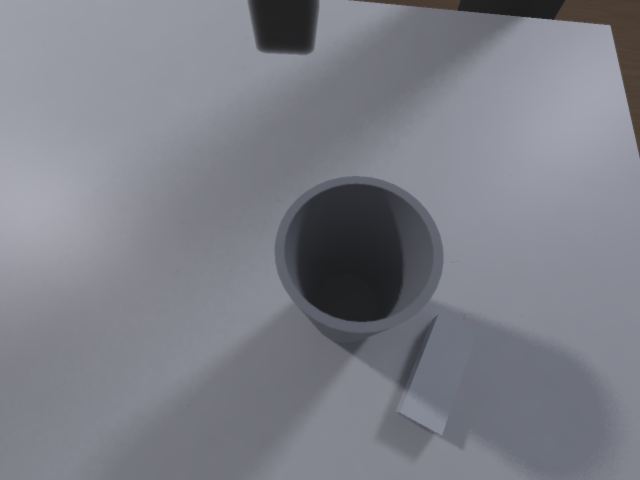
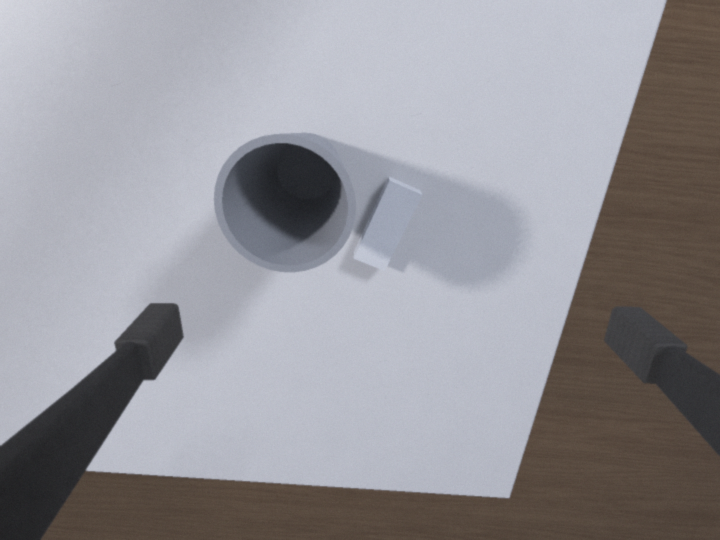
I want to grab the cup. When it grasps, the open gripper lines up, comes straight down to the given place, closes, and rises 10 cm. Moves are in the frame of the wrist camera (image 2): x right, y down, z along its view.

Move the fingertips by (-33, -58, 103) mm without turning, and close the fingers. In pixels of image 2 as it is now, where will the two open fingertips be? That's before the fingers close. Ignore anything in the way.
(198, 176) and (420, 179)

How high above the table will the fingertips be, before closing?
60 mm

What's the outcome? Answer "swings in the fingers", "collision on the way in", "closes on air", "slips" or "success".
success
